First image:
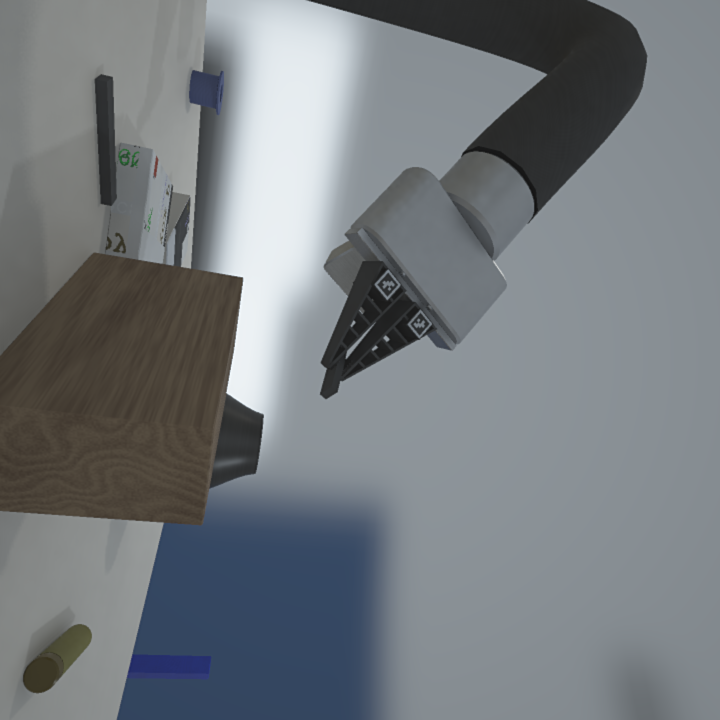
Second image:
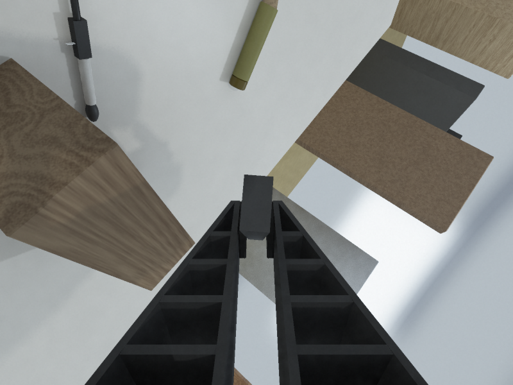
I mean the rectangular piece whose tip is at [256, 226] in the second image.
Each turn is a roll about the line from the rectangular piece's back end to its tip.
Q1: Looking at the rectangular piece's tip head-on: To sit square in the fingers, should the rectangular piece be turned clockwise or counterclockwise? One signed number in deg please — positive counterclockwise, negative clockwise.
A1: -4

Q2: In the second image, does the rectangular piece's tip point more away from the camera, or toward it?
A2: Away

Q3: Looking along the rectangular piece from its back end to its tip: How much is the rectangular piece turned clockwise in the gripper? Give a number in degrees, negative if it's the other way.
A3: 4
